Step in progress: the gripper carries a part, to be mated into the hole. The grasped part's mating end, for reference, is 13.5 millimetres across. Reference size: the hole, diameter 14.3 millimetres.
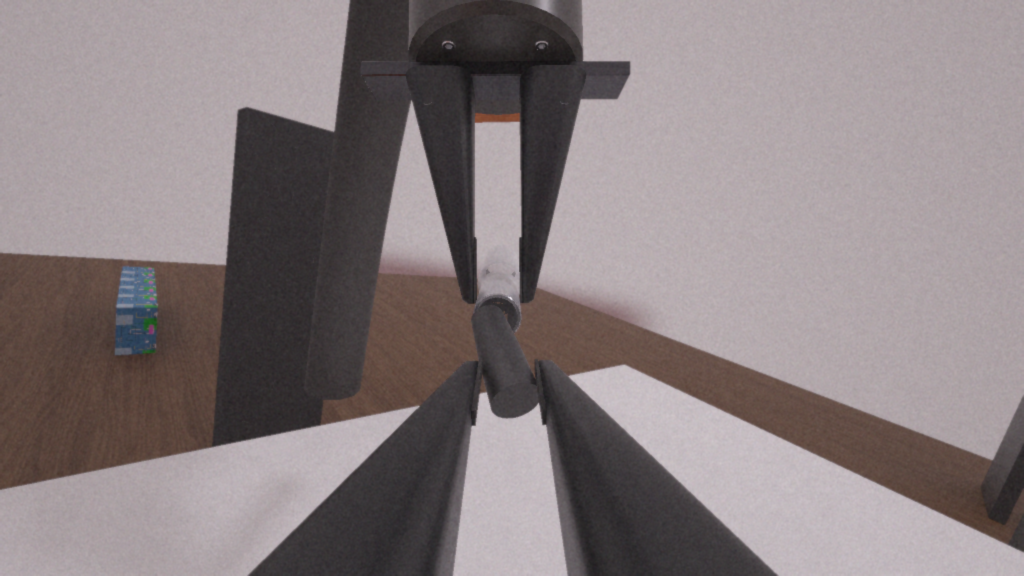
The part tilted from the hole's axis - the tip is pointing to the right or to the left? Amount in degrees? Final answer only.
left, 18 degrees
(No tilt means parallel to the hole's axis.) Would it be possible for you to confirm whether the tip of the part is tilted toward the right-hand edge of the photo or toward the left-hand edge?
It is tilted toward the left-hand edge.
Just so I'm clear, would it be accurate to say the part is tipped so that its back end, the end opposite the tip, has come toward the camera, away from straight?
No
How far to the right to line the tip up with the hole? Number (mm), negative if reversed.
3
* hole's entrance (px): (497, 317)
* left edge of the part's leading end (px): (471, 319)
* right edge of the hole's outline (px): (517, 319)
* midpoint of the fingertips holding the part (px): (508, 365)
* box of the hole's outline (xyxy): [476, 297, 517, 336]
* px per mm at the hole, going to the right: 2.9
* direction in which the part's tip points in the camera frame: [-0.27, -0.56, 0.78]
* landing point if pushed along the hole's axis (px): (487, 315)
